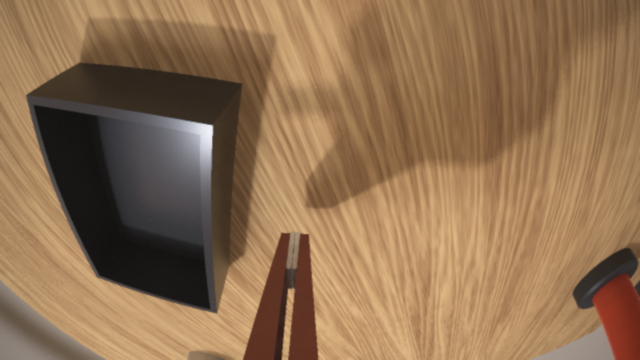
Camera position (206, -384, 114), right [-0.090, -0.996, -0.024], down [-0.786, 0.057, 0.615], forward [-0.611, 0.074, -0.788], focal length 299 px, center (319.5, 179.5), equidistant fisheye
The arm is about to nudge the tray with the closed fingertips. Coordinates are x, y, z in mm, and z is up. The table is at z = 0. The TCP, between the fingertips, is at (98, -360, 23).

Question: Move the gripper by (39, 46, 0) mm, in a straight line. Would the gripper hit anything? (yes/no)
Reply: yes
